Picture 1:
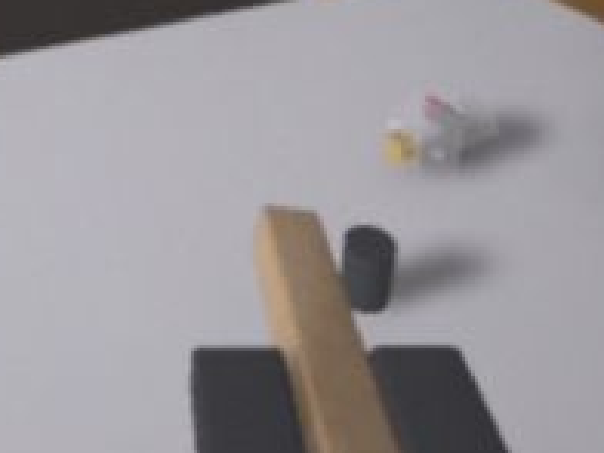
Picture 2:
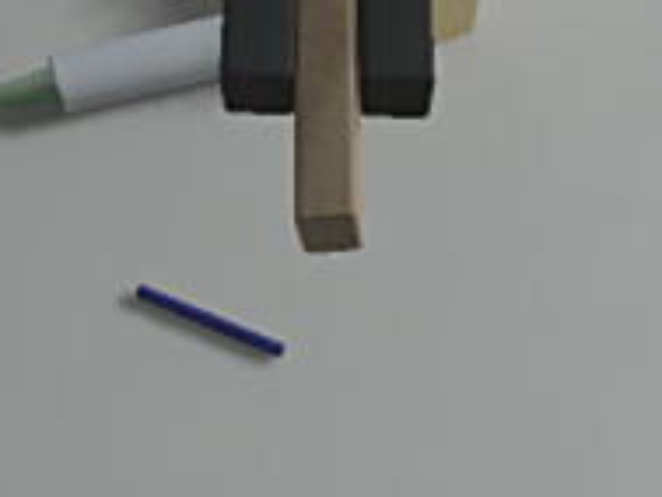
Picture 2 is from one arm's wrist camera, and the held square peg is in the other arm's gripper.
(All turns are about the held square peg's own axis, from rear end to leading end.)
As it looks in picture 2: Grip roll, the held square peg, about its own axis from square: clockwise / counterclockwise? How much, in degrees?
10 degrees counterclockwise
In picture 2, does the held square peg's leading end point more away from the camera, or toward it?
toward
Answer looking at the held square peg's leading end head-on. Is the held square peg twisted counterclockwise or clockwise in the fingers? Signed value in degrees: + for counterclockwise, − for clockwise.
10
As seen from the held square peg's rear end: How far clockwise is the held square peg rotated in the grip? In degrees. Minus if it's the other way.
10
